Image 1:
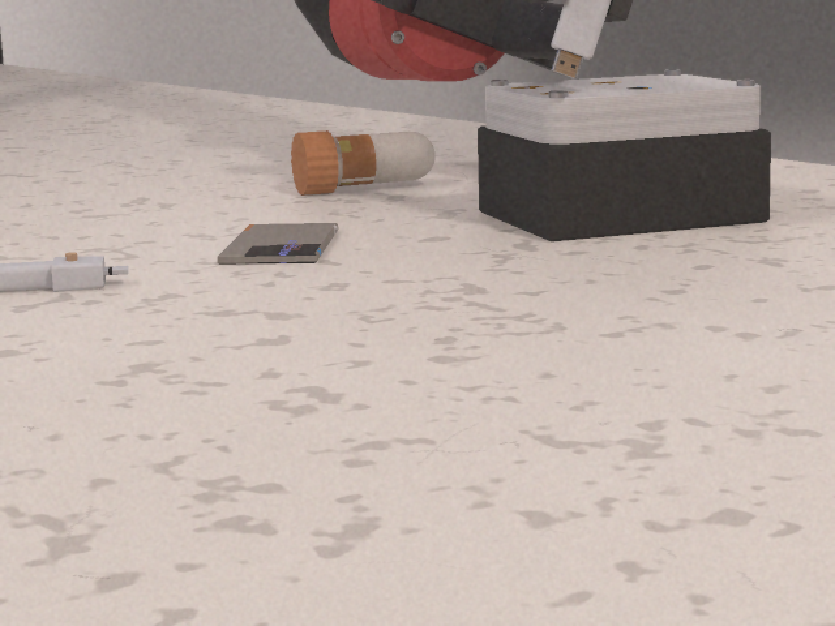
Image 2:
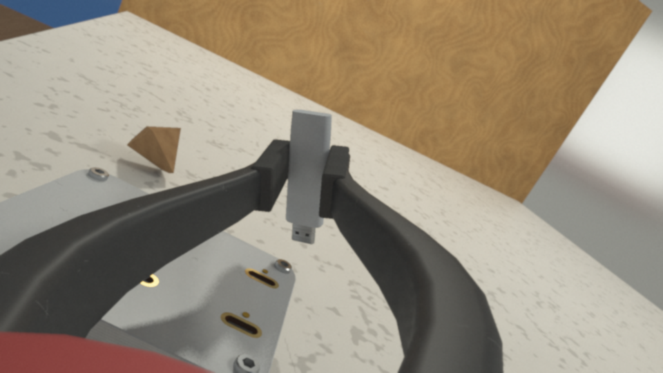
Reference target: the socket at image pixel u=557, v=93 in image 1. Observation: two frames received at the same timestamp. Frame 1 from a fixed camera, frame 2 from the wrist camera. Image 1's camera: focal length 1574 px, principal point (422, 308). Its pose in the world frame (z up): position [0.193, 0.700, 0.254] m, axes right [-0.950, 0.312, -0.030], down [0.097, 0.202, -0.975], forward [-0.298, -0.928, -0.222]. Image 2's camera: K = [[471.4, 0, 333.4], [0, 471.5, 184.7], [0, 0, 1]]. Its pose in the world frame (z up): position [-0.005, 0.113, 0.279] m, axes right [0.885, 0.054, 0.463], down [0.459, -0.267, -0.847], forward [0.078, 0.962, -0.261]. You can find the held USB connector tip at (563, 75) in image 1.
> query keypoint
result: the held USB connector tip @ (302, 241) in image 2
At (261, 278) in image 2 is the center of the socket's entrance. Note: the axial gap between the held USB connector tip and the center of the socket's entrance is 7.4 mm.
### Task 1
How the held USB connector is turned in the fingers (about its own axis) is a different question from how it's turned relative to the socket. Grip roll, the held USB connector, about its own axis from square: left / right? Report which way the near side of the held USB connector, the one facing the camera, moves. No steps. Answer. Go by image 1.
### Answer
Left
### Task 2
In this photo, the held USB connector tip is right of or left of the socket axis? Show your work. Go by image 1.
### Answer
Tip at (563, 75), socket at (557, 93)
Gap along the axis ≈ 7.4 mm
Pushed straight in, it lands at (563, 100)
Its miss has a component of 6.2 px right
Scale that way ≈ 3.27 px/mm
Offset = 6.2 / 3.27 = 1.9 mm
Answer: Right
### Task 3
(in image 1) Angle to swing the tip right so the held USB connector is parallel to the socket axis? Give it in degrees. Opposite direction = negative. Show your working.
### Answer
Tip at (563, 75)
20 mm back along its center line: (584, 11)
If it were straight, that would be at (562, 7)
The difference has a component of 21.9 px right
At about 3.38 px/mm, that's 21.9 / 3.38 = 6.5 mm
Its top leans asin(6.5 / 20) = 19° that way, so its tip points left
Answer: 19
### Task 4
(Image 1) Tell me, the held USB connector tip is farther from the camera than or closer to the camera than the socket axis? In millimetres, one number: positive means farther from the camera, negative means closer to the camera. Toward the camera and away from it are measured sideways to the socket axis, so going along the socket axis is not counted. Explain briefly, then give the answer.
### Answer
Image 1: tip at (563, 75), socket at (557, 93)
Image 2: tip at (302, 241), socket at (261, 278)
Let g be the gap along the axis, d the offset away from image 1's camera, and s the offset to the right in image 1
s ≈ 1.9 mm
In image 1 it looks 5.3 mm out along the axis: 1.0 g + 0.09 d = 5.3
In image 2 it looks 17.1 mm out along the axis: 0.88 g - 0.45 d + 0.17 s = 17.1
Solving: g = 7.4 mm, d = -22.9 mm
Answer: -22.9
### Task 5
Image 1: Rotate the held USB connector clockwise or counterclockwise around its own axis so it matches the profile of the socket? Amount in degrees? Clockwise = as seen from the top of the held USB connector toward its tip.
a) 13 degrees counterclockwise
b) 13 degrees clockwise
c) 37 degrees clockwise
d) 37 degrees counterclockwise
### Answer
a
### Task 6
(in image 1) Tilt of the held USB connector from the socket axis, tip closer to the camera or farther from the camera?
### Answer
Closer
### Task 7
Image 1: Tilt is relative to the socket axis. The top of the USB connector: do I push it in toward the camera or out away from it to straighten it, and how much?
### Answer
In toward the camera, 13 degrees
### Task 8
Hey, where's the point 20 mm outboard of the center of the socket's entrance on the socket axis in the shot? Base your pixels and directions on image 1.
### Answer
(556, 28)
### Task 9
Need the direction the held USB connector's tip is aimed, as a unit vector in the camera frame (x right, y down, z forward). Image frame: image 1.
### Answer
[-0.31, 0.95, 0.03]
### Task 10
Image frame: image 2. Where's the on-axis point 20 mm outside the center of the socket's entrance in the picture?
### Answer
(291, 223)
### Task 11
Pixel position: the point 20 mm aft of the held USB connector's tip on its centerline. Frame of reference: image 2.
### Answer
(306, 186)
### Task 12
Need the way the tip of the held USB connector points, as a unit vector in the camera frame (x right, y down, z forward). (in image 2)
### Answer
[-0.09, 0.94, 0.34]
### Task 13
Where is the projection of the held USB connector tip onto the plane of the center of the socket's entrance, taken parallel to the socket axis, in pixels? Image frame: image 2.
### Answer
(293, 258)
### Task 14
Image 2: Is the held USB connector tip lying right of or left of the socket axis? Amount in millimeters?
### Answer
5.9 mm right
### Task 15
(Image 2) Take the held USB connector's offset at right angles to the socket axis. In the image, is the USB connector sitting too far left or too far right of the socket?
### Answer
Right
